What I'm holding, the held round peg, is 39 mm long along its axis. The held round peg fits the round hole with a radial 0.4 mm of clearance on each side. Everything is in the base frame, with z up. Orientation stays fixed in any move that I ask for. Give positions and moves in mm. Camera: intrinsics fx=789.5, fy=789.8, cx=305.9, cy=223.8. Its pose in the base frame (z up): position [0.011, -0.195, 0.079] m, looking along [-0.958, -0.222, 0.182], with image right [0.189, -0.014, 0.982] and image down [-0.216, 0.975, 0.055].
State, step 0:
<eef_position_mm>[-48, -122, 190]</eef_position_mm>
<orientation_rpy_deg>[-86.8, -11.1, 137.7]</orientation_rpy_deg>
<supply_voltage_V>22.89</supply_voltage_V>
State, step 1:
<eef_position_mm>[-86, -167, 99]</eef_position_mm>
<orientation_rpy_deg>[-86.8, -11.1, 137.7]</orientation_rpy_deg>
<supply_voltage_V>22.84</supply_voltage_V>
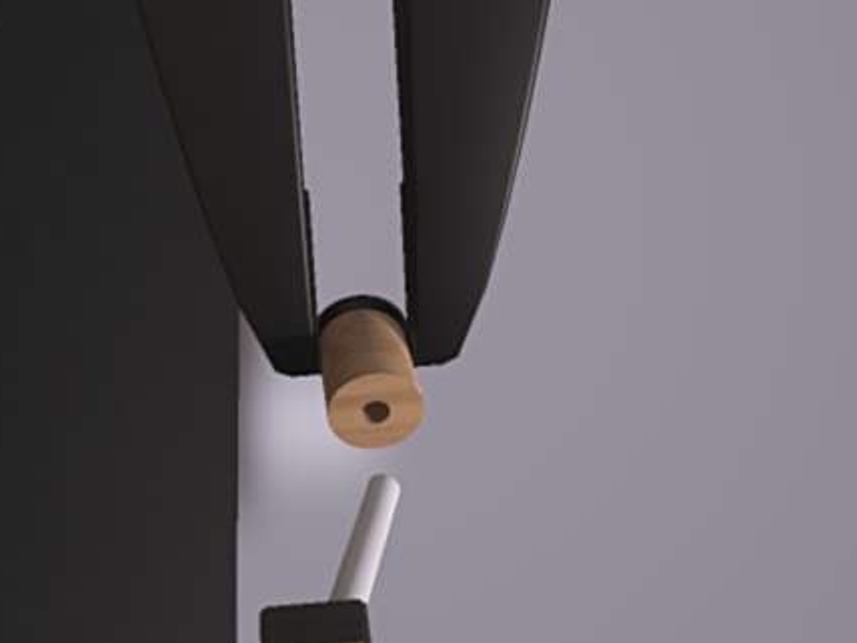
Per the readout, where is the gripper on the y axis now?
-167
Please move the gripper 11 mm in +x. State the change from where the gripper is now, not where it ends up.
[11, 0, 0]
